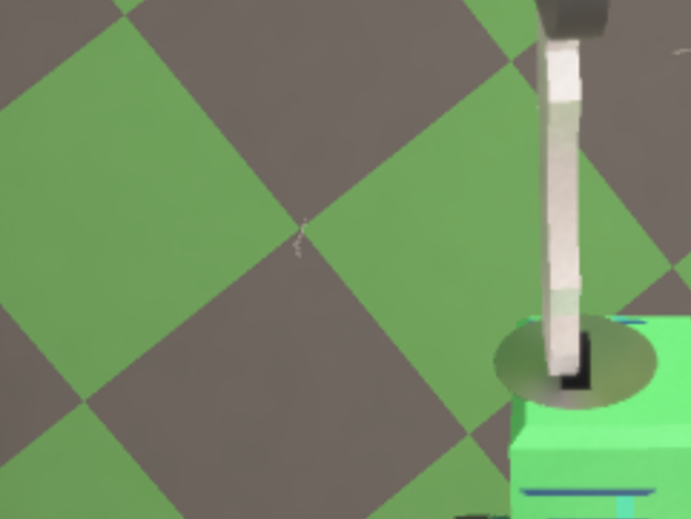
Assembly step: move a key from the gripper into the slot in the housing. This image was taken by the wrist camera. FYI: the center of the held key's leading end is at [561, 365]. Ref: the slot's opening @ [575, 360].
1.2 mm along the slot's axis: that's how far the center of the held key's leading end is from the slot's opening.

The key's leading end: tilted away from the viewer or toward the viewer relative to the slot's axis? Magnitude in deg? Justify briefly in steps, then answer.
Leading end at [561, 365]
30 mm back along its center line: [559, 47]
If it were straight, that would be at [559, 47]
The difference has a component of 0.0 px toward the viewer
At about 5.0 px/mm, that's 0.0 / 5.0 = 0.0 mm
Its back end leans asin(0.0 / 30) = 0° that way
=> 0°

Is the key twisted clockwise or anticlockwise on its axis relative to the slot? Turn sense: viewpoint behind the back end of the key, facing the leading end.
Anticlockwise

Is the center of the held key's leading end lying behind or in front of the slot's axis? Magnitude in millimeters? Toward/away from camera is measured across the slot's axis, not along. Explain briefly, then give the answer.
Leading end at [561, 365], slot at [575, 360]
Gap along the axis ≈ 1.2 mm
Pushed straight in, it lands at [561, 376]
Its miss has a component of 16.6 px toward the viewer
Scale that way ≈ 6.64 px/mm
Offset = 16.6 / 6.64 = 2.5 mm
=> In front, 2.5 mm

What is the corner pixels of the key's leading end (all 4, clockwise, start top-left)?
[546, 358], [573, 356], [577, 373], [549, 375]

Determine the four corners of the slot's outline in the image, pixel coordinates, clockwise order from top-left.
[560, 331], [589, 331], [591, 389], [560, 389]

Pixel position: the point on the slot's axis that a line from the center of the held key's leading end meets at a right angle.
[575, 349]

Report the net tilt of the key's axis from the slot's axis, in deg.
0°

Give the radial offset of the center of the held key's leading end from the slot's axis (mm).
2.8 mm
